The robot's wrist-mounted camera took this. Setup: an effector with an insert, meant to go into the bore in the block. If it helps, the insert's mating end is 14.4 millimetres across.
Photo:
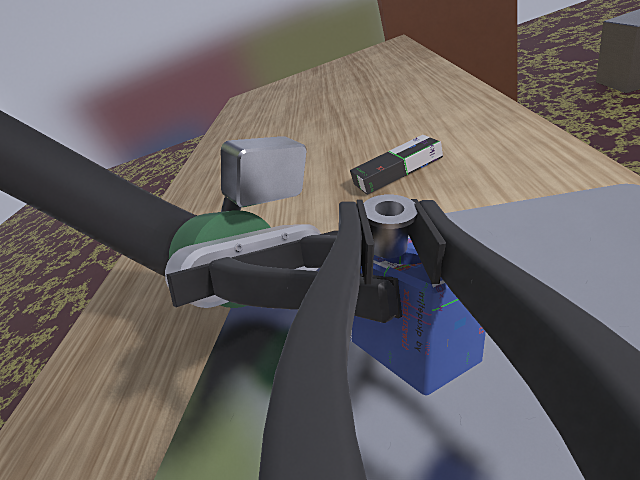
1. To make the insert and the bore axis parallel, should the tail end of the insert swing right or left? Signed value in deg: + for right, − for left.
-2
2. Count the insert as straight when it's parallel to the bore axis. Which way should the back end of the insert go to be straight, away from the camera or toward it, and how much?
Away from the camera, 18 degrees.
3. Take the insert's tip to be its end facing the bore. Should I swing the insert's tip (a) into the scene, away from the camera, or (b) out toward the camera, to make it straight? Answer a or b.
b
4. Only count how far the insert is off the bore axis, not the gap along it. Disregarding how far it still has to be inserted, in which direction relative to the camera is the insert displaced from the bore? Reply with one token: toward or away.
toward
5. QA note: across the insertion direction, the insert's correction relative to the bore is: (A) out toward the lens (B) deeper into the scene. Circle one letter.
B
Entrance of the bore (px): (404, 255)
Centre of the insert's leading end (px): (387, 246)
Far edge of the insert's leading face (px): (388, 235)
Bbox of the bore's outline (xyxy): [384, 249, 424, 262]
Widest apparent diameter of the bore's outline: 40 px
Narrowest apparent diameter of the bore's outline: 14 px
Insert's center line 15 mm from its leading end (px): (389, 212)
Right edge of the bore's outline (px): (424, 256)
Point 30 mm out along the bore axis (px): (406, 177)
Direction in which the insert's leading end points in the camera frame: [0.08, 0.80, 0.59]
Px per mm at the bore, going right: 2.7
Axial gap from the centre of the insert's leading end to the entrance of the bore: 5 mm
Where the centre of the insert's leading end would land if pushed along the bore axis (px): (387, 257)
